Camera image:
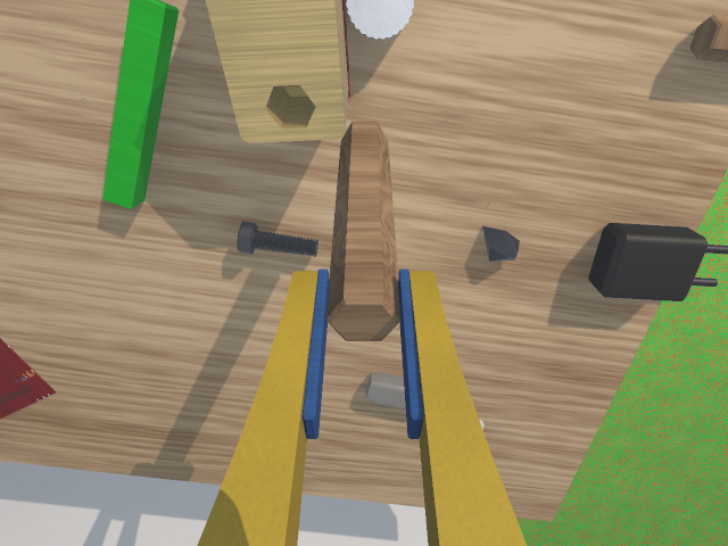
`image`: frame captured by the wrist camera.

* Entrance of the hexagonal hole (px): (290, 107)
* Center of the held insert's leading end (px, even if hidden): (364, 139)
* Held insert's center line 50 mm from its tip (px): (364, 222)
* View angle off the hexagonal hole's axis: 25°
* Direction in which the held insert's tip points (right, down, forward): [0.00, -0.69, 0.73]
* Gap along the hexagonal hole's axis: 11 mm
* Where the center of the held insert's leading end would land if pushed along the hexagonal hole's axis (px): (364, 125)

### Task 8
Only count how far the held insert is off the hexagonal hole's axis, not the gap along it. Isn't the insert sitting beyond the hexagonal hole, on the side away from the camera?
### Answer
Yes

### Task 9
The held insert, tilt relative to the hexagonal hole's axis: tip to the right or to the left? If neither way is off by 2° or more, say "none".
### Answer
none

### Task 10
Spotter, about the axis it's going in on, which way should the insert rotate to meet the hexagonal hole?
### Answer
Counterclockwise

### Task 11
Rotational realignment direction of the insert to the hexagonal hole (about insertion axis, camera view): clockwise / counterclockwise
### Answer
counterclockwise
